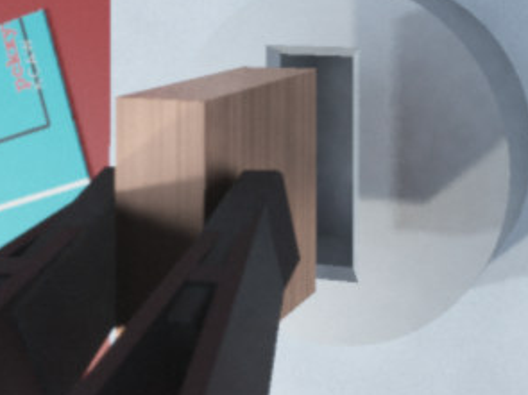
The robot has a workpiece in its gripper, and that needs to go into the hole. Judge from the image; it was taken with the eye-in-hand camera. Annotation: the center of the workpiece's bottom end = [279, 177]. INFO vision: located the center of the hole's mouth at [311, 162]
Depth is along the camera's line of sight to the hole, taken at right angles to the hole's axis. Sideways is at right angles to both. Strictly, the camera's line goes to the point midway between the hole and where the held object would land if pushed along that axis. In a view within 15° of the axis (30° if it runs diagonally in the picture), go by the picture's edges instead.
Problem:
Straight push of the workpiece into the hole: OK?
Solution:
Yes. It's lined up and straight, so slide it straight in.
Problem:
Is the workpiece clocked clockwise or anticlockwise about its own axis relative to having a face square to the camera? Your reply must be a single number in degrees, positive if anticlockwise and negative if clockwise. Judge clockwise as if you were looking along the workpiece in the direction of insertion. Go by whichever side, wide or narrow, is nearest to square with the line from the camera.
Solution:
-27.7
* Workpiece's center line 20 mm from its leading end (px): [211, 212]
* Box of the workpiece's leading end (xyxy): [243, 66, 316, 291]
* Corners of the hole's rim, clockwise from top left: [274, 55], [349, 57], [348, 271], [274, 264]
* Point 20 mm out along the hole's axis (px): [253, 191]
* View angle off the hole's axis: 31.2 degrees
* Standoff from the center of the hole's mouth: 11.4 mm
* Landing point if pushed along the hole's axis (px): [310, 162]
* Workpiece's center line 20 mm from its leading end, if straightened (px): [211, 212]
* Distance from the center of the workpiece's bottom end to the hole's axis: 0.1 mm
